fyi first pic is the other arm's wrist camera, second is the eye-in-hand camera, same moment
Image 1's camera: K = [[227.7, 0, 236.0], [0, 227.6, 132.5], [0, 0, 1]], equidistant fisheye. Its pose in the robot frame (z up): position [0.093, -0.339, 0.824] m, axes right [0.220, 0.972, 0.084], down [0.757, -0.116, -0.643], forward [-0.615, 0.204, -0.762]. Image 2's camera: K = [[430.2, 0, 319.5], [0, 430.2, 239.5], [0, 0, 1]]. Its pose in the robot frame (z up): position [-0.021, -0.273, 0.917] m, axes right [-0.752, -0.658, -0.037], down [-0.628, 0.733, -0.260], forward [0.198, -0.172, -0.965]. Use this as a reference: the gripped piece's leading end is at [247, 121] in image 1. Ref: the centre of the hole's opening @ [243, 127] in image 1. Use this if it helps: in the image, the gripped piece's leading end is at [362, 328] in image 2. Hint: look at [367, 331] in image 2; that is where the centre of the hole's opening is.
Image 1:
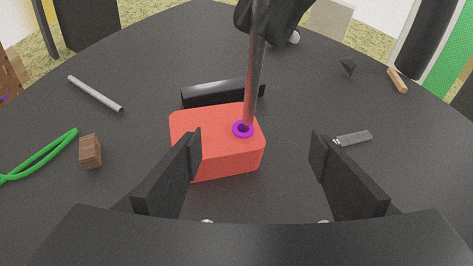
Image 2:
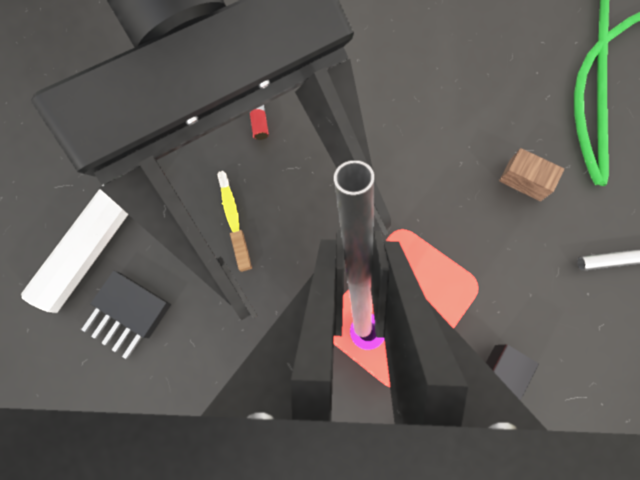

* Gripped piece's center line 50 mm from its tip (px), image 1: [253, 77]
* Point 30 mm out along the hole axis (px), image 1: [247, 101]
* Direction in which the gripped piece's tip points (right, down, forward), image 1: [-0.03, 0.49, 0.87]
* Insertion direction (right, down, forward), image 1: [-0.08, 0.64, 0.76]
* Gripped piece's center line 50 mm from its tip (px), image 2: [360, 297]
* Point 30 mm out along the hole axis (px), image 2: [372, 327]
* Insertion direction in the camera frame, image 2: [0.04, 0.26, 0.96]
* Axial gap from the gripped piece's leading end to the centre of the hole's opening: 11.7 mm
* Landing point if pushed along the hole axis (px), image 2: [361, 329]
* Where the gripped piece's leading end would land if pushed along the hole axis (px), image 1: [245, 130]
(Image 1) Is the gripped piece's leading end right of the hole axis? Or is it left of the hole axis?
Right
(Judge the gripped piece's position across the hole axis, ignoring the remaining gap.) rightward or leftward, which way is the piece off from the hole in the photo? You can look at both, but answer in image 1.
rightward
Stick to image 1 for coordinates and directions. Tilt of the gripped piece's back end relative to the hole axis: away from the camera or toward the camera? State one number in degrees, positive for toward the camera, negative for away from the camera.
+11.1
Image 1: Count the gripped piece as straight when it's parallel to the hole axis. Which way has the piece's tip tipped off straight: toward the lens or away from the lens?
Away from the lens, by 11.1°.
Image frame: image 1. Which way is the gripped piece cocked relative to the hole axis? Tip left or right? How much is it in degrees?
Right, 1.4°
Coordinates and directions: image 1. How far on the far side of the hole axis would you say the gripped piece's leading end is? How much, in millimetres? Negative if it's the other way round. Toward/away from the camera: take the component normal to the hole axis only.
-2.5
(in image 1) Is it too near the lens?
Yes
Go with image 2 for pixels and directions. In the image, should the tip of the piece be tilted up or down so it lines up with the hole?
up
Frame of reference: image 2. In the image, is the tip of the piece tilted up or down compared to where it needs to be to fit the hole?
down
